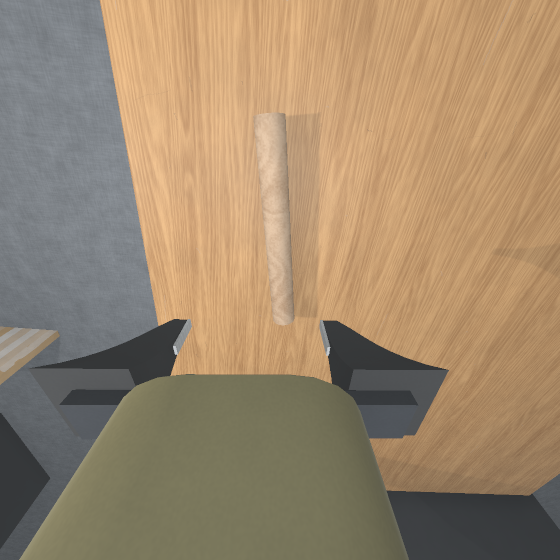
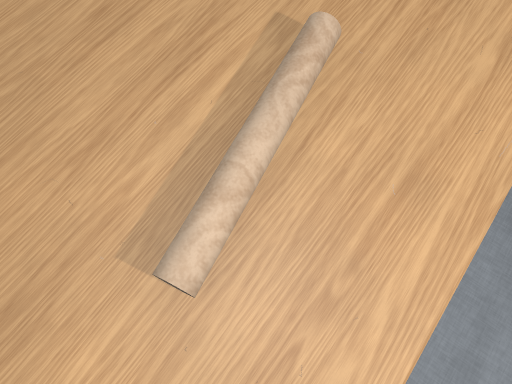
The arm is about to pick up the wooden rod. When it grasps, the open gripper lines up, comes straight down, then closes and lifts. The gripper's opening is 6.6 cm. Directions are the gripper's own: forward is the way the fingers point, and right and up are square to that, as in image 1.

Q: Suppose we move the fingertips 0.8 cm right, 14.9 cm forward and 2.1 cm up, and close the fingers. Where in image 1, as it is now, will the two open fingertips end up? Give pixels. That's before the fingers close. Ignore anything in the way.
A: (242, 216) and (305, 217)

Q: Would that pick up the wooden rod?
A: Yes.

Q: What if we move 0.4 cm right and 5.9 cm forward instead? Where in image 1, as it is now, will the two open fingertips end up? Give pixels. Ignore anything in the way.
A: (223, 272) and (312, 273)

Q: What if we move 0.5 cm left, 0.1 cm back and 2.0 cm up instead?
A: (172, 291) and (313, 292)

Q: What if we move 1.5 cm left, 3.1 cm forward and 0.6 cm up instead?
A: (181, 283) and (287, 284)

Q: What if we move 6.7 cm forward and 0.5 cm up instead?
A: (219, 261) and (305, 262)

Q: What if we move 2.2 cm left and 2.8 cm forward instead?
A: (171, 293) and (277, 294)

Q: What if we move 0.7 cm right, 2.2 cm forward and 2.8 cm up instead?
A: (210, 255) and (331, 257)

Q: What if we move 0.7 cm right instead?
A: (204, 322) and (332, 323)

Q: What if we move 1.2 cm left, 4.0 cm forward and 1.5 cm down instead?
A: (197, 303) and (291, 304)
